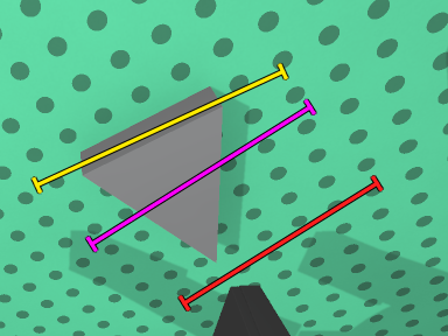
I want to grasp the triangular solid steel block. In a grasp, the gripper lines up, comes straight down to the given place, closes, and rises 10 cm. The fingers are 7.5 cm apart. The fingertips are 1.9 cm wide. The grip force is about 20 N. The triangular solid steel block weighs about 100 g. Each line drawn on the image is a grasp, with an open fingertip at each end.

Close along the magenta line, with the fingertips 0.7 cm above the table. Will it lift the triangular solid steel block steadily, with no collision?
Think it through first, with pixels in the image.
Open fingertips: (91, 244) and (310, 107)
Way in: clear.
The fingers overlap it by 0.5 cm from their tips.
Width at the pads: 3.0 cm
Once gripped, the pads press on it about 20° from head-on.
Weight: about 100 g
Center of mass: (170, 176), 0.5 cm horizontally from the middle of where it's gripped
The pads can hold that.
Answer: Yes
